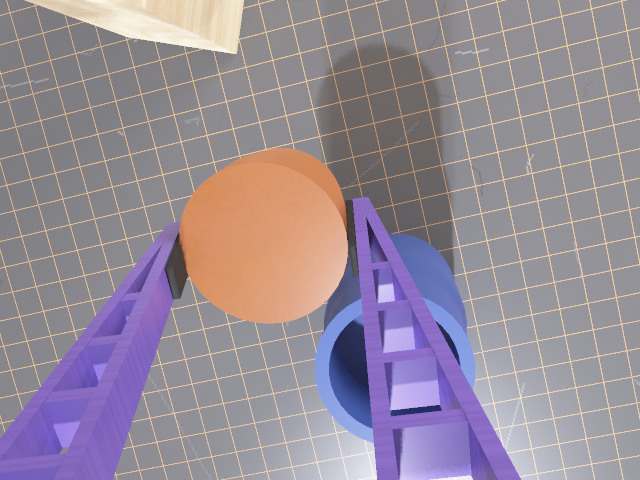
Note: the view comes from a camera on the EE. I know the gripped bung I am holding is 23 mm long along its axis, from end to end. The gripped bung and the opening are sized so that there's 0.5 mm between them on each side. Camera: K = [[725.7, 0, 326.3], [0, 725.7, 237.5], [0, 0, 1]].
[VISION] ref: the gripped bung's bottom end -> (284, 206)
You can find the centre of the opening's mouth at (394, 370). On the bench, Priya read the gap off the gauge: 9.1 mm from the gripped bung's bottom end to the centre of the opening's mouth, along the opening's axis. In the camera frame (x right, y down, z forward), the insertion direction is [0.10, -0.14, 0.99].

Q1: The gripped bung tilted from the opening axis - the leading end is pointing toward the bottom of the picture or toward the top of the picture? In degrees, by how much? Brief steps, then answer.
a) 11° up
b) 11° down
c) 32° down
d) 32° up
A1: Leading end at (284, 206)
20 mm back along its center line: (266, 239)
If it were straight, that would be at (267, 217)
The difference has a component of 22.2 px toward the bottom of the picture
At about 5.67 px/mm, that's 22.2 / 5.67 = 3.9 mm
Its rear end leans asin(3.9 / 20) = 11° that way, so its leading end points toward the top of the picture
So: a
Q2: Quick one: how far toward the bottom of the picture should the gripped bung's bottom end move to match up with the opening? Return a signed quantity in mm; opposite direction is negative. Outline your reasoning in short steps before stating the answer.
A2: Leading end at (284, 206), opening at (394, 370)
Gap along the axis ≈ 9.1 mm
Pushed straight in, it lands at (291, 202)
Its miss has a component of 166.0 px toward the top of the picture
Scale that way ≈ 4.54 px/mm
Offset = 166.0 / 4.54 = 36.6 mm
So: +36.6
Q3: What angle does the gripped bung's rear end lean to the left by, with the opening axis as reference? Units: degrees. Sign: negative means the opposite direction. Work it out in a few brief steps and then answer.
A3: Leading end at (284, 206)
20 mm back along its center line: (266, 239)
If it were straight, that would be at (267, 217)
The difference has a component of 1.7 px to the left
At about 5.65 px/mm, that's 1.7 / 5.65 = 0.3 mm
Its rear end leans asin(0.3 / 20) = 1° that way, so its leading end points to the right
So: +1
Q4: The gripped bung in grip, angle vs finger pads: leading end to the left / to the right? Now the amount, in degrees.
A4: Right, 5°
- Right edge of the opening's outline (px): (460, 372)
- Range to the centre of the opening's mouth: 16.1 cm
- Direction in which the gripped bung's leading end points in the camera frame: [0.11, -0.33, 0.94]
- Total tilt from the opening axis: 11°
